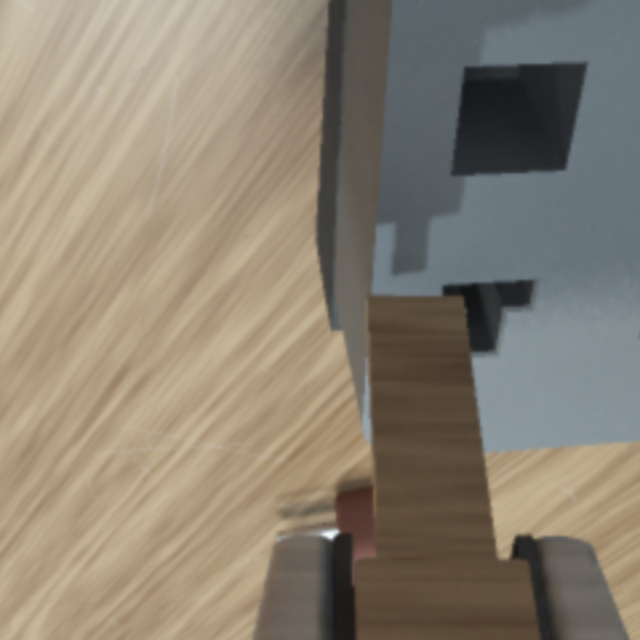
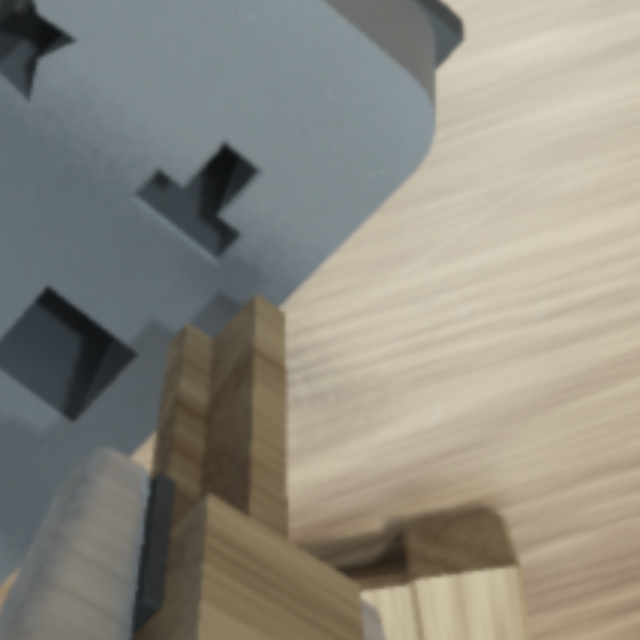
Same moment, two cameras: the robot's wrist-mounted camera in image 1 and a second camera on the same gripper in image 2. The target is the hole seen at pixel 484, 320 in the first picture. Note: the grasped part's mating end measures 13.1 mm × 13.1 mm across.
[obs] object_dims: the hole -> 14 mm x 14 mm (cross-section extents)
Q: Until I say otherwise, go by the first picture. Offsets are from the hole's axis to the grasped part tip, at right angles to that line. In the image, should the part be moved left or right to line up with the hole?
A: Right
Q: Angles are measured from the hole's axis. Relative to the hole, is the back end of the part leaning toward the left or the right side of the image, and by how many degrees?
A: Toward the left side, 7 degrees
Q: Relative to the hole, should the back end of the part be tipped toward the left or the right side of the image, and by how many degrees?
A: Toward the right side, 7 degrees
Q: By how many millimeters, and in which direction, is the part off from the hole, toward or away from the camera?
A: 12.3 mm toward the camera
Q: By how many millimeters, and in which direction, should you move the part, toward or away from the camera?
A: 12.3 mm away from the camera
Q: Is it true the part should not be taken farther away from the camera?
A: No
